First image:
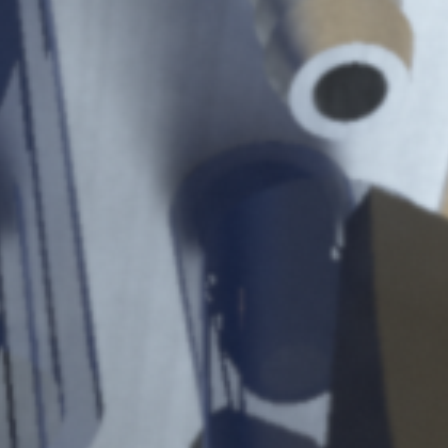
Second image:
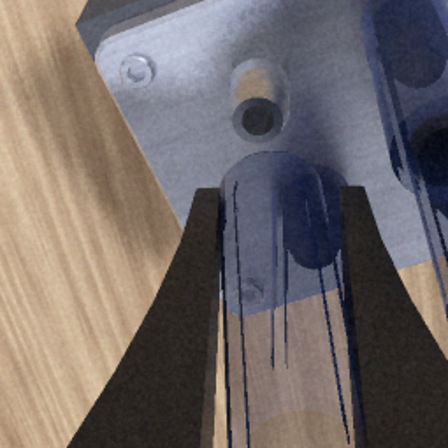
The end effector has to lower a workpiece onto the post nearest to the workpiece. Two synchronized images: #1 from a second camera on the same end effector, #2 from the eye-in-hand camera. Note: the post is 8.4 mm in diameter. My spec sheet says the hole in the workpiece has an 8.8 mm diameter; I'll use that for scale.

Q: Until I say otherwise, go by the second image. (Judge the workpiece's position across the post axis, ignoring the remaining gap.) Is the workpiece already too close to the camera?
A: No
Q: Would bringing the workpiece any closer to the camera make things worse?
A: No
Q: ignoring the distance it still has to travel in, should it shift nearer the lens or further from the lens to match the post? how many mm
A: nearer the lens, 3 mm
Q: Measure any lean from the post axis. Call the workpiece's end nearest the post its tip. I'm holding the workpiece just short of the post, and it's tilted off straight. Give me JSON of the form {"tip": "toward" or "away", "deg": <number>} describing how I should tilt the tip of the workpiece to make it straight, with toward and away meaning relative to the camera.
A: {"tip": "away", "deg": 5.2}
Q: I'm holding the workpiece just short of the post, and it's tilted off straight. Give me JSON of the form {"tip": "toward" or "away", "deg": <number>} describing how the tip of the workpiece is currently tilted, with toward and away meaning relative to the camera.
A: {"tip": "toward", "deg": 5.2}
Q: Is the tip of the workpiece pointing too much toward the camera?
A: Yes
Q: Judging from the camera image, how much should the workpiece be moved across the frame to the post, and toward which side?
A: 2 mm toward the left
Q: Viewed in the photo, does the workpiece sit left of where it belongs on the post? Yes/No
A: No
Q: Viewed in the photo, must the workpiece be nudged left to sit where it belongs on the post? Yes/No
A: Yes
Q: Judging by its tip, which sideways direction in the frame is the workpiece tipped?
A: Left
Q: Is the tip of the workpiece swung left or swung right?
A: It's swung left.
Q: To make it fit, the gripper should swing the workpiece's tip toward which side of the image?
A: Right
